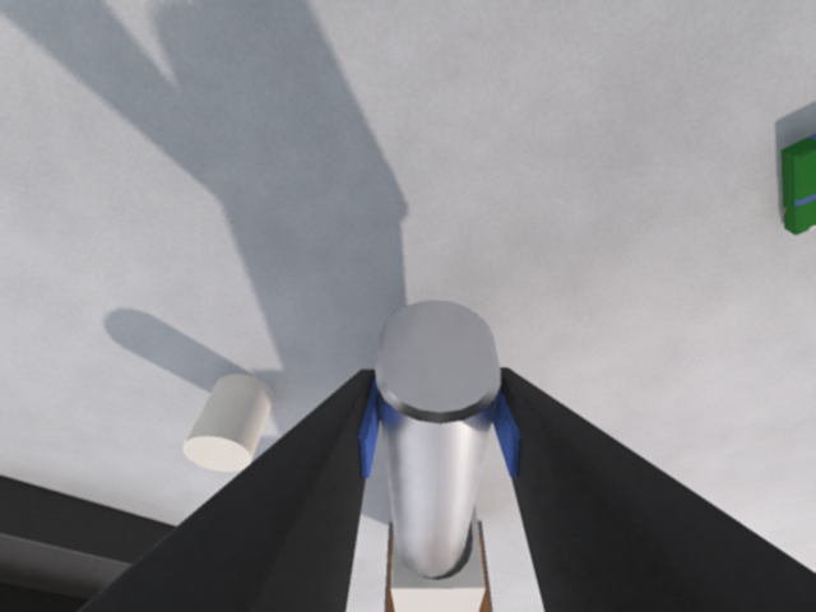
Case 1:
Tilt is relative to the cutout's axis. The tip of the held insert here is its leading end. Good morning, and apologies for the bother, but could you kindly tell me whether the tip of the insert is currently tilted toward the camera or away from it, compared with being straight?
Away
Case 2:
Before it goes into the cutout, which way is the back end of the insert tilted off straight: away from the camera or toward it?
The back end is tilted 2° toward the camera.
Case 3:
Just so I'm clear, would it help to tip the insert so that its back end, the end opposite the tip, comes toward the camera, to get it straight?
No
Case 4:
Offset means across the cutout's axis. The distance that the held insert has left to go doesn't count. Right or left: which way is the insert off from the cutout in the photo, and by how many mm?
Left, 2.0 mm
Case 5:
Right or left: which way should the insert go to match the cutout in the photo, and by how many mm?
Right, 2.0 mm
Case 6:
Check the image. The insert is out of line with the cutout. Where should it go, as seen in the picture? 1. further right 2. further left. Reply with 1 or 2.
1
